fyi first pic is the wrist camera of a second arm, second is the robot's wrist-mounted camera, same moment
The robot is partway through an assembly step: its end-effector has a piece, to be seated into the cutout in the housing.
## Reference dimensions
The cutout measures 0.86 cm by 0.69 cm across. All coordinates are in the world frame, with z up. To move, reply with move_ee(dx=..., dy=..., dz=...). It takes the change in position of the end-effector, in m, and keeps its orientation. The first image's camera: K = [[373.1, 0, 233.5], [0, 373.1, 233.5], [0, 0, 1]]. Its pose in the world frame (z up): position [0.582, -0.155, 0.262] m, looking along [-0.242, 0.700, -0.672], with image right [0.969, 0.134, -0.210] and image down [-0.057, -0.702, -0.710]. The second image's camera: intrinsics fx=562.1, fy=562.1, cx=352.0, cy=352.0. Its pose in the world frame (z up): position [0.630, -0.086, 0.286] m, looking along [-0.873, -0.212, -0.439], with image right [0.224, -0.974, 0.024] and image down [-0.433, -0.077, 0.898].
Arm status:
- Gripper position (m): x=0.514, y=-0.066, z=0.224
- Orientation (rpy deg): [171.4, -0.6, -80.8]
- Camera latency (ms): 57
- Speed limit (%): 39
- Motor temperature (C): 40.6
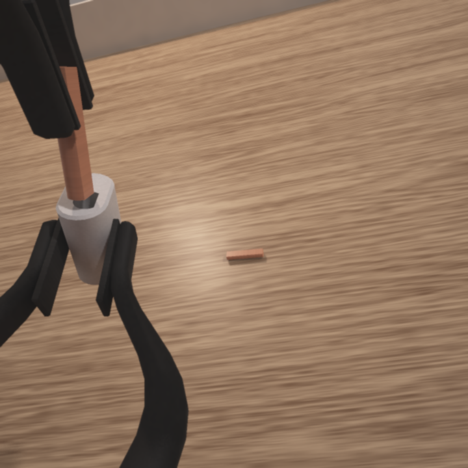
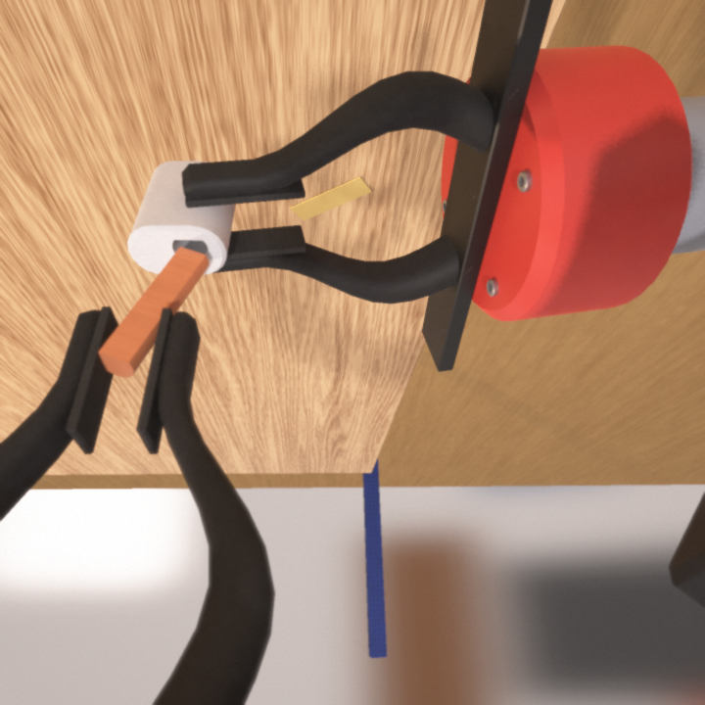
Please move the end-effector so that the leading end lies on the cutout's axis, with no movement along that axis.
move_ee(dx=0.001, dy=0.001, dz=0.000)
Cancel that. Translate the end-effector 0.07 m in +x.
move_ee(dx=0.070, dy=0.000, dz=0.000)
